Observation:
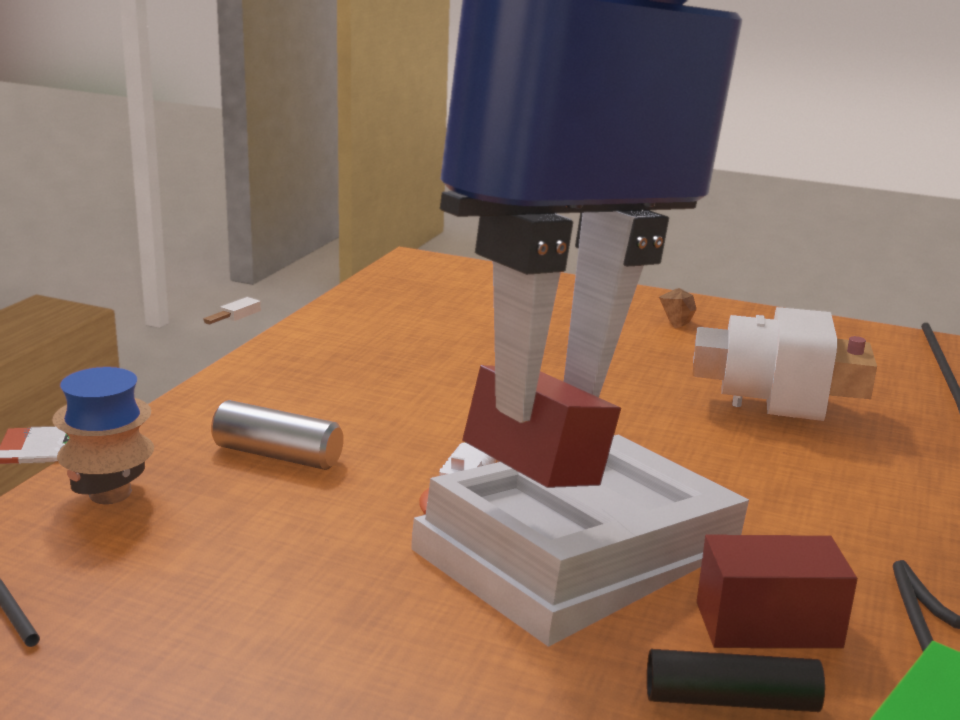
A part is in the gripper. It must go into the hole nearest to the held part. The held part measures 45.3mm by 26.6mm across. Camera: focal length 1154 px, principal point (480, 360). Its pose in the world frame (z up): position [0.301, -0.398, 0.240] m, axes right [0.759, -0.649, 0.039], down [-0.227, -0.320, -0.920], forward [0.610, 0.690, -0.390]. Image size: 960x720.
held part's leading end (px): (529, 463)
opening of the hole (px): (533, 501)
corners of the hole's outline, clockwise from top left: (463, 482), (518, 469), (606, 519), (550, 536)
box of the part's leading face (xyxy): [461, 440, 600, 488]
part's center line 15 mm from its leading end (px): (540, 423)
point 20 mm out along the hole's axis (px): (541, 451)
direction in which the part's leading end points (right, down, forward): [-0.23, 0.95, 0.19]
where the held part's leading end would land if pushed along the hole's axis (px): (522, 512)

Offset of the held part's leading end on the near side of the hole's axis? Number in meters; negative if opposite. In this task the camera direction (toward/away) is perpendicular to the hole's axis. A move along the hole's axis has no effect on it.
+0.011

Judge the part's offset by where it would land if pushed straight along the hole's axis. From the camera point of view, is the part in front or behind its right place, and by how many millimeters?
In front, 11 mm

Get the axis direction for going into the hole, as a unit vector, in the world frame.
[-0.12, 0.00, -0.99]

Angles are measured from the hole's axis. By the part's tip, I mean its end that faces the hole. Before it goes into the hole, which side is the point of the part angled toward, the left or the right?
It's angled toward the left.

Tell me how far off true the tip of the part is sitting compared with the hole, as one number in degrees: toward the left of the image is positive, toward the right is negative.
5°

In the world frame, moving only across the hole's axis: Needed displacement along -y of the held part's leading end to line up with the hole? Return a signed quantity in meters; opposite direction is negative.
-0.005

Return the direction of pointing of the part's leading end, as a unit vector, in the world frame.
[-0.28, -0.02, -0.96]

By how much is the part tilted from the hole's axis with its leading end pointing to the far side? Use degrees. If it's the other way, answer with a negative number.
-8

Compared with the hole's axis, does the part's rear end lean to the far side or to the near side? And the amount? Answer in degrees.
8 deg to the far side

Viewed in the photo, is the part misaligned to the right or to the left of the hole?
Left

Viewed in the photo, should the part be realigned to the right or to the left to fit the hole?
Right
